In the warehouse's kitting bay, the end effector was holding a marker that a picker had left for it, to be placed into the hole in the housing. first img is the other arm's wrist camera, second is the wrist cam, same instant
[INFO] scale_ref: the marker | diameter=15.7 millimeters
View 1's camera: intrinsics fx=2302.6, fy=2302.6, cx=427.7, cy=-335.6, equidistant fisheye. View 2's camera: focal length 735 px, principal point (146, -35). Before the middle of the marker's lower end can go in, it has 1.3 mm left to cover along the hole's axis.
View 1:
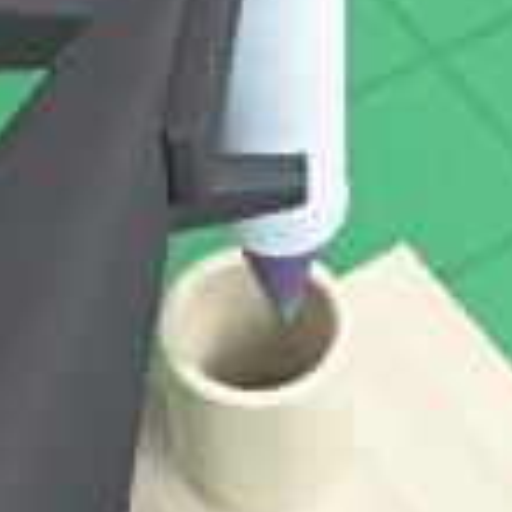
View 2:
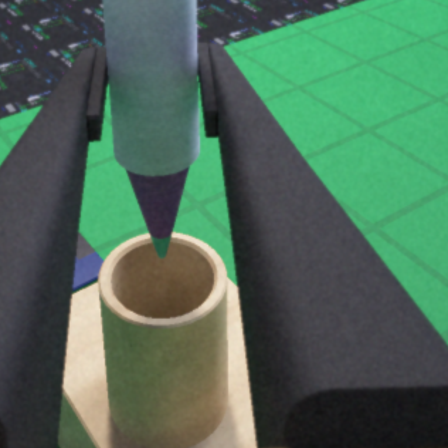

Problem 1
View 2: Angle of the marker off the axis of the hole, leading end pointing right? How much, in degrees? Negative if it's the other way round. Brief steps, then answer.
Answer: Leading end at (162, 255)
50 mm back along its center line: (150, 18)
If it were straight, that would be at (150, 18)
The difference has a component of 0.5 px left
At about 5.9 px/mm, that's 0.5 / 5.9 = 0.1 mm
Its back end leans asin(0.1 / 50) = 0° that way
Answer: 0
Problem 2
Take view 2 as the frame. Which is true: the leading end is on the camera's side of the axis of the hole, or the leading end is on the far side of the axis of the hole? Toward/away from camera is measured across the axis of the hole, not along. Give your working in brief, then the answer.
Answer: View 2: leading end at (162, 255), hole at (162, 274)
View 1: leading end at (284, 316), hole at (255, 322)
Let g be the gap along the axis, d the offset away from view 2's camera, and s the offset to the right in view 2
s ≈ 0.1 mm
In view 2 it looks 3.4 mm out along the axis: 0.73 g + 0.68 d = 3.4
In view 1 it looks 3.6 mm across the axis (right is positive): 1.0 d - 0.04 s = 3.6
Solving: g = 1.3 mm, d = 3.6 mm
Answer: far side
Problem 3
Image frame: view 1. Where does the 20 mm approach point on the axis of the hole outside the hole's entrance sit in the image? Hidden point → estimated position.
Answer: (248, 228)
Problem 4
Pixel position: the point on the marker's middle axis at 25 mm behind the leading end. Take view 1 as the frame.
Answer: (278, 196)
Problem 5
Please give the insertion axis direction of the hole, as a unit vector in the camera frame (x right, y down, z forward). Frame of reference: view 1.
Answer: [-0.02, 0.77, 0.64]
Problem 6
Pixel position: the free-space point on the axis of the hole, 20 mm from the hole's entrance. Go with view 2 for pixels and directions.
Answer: (158, 186)
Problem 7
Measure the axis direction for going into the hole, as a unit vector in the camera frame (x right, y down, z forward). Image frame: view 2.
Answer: [0.05, 0.94, 0.34]
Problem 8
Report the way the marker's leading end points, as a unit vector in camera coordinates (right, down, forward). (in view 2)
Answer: [0.05, 0.94, 0.34]
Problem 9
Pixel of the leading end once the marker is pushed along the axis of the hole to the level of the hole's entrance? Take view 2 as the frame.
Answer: (162, 261)
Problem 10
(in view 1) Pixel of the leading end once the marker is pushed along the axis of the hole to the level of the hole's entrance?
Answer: (284, 322)
